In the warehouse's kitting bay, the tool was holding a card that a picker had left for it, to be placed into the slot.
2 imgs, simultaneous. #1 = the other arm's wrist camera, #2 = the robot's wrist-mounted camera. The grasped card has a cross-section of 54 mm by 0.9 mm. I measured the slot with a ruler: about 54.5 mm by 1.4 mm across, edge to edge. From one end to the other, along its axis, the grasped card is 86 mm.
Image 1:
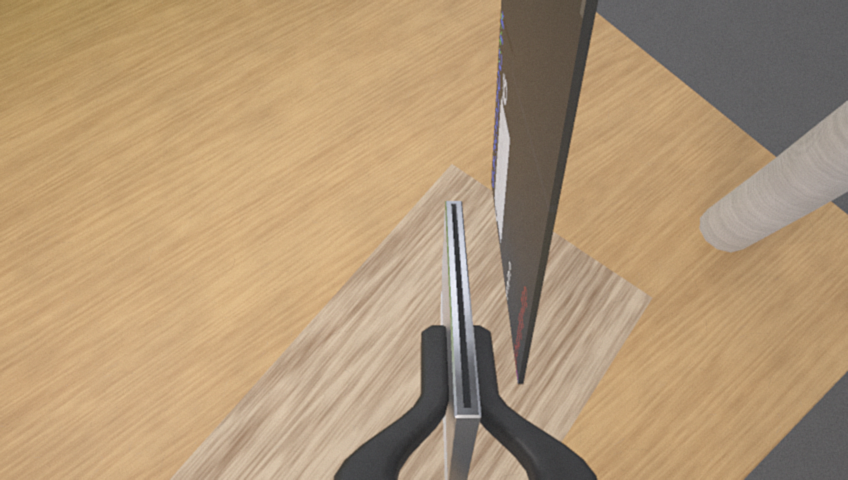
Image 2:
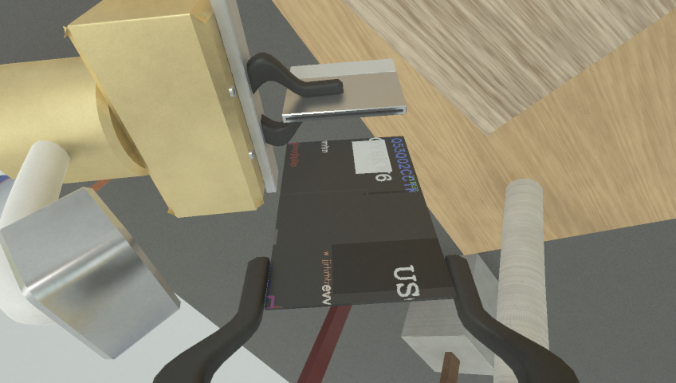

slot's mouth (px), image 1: (459, 285)
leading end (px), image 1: (503, 262)
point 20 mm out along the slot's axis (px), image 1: (465, 217)
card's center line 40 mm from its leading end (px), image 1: (522, 68)
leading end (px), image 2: (345, 140)
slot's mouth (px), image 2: (344, 114)
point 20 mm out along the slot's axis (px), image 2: (345, 139)
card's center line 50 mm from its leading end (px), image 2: (352, 214)
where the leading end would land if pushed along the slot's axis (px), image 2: (344, 130)
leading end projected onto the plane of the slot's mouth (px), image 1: (499, 286)
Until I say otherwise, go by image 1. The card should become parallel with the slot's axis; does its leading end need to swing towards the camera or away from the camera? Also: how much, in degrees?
away, 1 deg
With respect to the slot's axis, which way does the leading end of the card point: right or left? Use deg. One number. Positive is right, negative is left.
3
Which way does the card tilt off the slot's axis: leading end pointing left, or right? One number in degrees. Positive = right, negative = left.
3
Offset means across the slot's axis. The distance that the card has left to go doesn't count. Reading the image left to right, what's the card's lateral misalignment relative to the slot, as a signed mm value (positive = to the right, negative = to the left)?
+9 mm
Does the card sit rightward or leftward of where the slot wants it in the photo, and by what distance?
Rightward, 9 mm
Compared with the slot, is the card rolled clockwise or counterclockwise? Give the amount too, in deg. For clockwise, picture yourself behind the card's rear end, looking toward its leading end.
clockwise, 1 deg
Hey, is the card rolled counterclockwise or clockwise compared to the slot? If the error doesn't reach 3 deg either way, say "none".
none
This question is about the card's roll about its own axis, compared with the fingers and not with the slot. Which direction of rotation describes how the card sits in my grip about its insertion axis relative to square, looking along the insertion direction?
Counterclockwise
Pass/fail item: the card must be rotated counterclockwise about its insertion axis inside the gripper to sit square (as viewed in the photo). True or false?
False
